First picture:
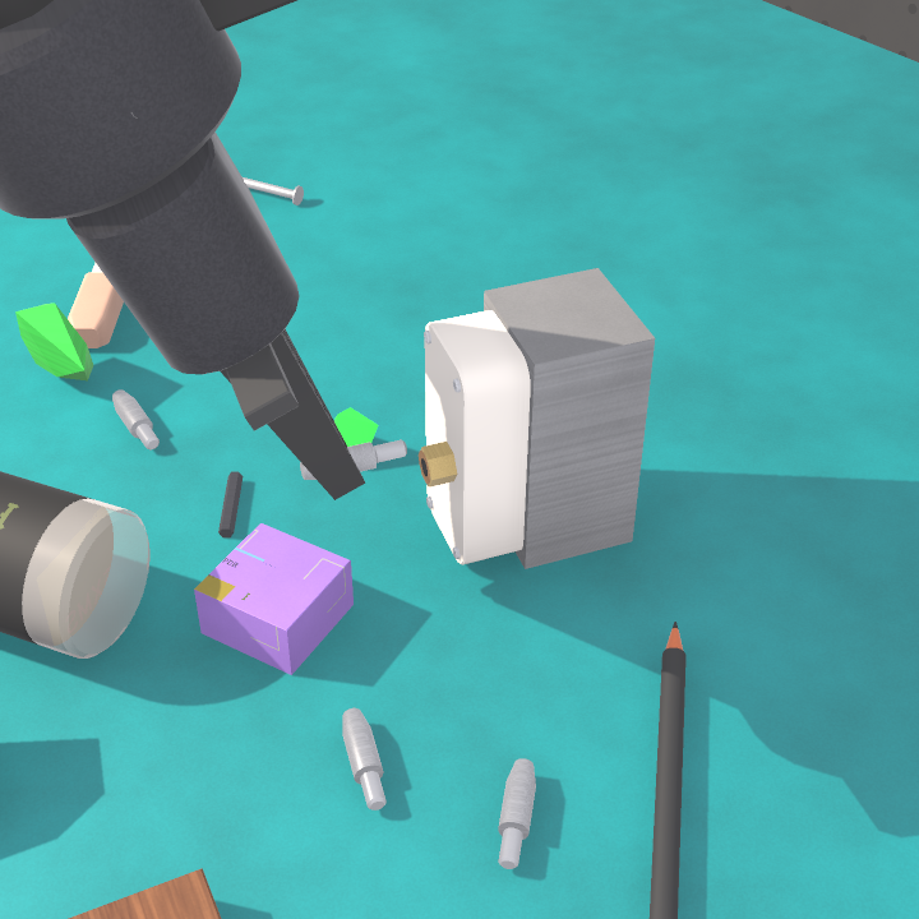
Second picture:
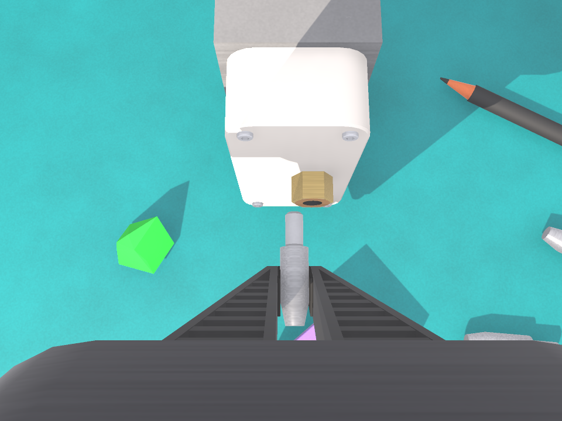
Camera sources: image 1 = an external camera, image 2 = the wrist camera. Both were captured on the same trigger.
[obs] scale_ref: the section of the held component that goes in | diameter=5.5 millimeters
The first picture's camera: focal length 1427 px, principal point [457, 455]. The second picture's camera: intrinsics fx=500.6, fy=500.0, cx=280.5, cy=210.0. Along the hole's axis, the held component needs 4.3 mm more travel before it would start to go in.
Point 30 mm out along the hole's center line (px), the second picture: [313, 297]
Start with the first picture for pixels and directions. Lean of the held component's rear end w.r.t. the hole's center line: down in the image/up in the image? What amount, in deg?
0.0°
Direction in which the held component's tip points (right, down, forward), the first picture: [0.94, -0.22, 0.27]
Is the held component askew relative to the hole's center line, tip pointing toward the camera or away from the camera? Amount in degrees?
0.0°
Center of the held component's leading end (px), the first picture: [405, 447]
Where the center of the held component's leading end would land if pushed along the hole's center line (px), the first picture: [418, 444]
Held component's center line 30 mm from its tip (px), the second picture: [294, 311]
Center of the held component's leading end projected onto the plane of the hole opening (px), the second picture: [294, 199]
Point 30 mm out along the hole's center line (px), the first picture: [334, 488]
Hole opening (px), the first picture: [424, 467]
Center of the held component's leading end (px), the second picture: [294, 212]
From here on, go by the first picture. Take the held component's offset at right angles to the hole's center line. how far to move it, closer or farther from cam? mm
closer, 1 mm
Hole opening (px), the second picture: [312, 203]
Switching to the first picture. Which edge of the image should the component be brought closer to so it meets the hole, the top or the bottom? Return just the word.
bottom
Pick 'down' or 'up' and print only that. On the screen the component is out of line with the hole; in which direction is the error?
up
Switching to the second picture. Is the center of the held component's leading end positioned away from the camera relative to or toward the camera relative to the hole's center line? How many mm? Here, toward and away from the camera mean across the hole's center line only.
Toward, 5 mm
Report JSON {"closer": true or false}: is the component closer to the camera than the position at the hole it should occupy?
{"closer": true}
